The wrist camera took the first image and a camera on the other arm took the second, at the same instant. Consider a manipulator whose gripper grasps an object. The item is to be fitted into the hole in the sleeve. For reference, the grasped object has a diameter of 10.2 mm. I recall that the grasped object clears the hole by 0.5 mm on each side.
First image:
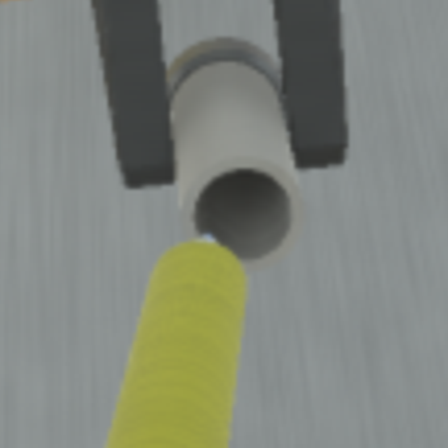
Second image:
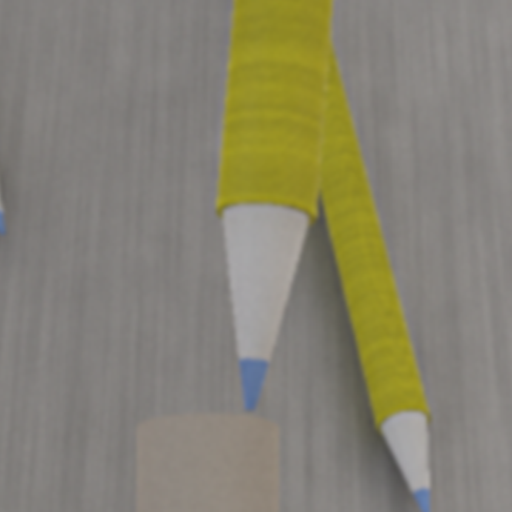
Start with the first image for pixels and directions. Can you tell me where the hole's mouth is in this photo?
(243, 215)
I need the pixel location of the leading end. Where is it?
(207, 238)
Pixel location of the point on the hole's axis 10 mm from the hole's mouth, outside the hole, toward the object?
(248, 244)
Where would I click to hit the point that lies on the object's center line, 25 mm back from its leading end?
(195, 301)
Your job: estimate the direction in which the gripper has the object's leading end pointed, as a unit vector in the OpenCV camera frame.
[0.11, -0.35, 0.93]
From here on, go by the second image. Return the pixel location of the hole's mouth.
(207, 428)
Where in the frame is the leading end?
(250, 409)
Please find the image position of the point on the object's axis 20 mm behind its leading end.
(266, 212)
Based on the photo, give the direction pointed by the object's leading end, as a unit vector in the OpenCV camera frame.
[-0.08, 0.99, -0.10]
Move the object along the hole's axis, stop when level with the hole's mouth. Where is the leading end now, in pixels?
(250, 431)
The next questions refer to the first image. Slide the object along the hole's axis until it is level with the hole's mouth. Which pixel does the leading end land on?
(206, 232)
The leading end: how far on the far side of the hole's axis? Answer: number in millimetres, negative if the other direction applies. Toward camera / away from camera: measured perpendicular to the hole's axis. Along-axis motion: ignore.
+1.4
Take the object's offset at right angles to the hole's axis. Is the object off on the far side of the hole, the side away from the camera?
Yes
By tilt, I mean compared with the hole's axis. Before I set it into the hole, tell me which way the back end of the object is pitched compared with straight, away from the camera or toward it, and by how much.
Toward the camera by 5.0°
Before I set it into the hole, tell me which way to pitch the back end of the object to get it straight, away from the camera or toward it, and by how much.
Away from the camera by 5.0°
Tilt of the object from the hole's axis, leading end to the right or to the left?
right
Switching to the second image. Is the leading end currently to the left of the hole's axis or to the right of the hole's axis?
right
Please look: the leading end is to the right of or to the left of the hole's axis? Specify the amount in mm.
right, 4.2 mm
